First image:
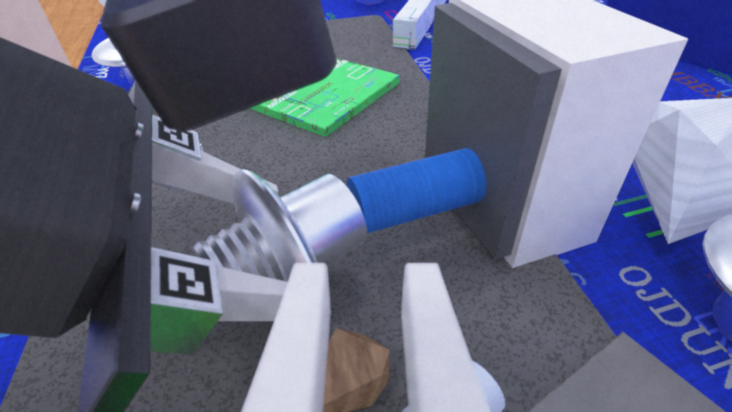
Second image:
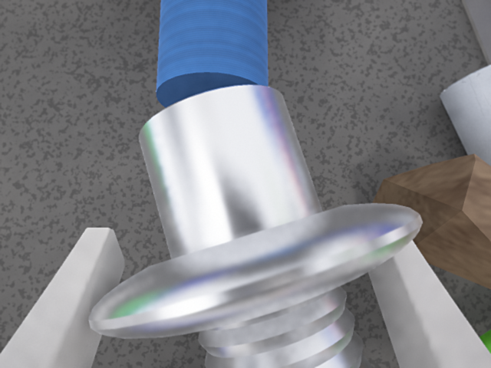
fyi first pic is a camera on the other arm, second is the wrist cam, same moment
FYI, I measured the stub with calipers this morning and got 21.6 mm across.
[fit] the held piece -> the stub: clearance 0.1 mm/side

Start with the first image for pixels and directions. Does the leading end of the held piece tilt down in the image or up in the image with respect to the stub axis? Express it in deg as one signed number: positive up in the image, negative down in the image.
13
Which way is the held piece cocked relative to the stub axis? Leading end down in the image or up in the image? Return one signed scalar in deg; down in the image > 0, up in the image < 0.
-13
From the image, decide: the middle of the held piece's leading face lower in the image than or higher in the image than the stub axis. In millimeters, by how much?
lower, 0.1 mm
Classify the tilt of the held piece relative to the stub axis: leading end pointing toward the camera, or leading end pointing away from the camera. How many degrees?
away, 12°
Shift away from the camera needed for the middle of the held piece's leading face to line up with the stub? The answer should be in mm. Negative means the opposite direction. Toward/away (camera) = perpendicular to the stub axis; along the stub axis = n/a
0.0
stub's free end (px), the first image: (355, 206)
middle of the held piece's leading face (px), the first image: (344, 209)
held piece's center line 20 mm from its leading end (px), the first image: (296, 235)
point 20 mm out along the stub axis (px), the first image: (302, 220)
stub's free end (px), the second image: (213, 100)
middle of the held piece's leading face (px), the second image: (213, 122)
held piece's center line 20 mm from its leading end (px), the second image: (243, 221)
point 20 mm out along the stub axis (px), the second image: (211, 201)
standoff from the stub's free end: 4.5 mm
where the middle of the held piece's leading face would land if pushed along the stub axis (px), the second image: (213, 100)
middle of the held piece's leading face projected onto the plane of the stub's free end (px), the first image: (355, 206)
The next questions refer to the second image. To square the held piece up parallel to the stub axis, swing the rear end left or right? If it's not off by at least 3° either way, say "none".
left
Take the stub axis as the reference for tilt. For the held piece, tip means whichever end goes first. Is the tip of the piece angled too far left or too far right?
Too far left
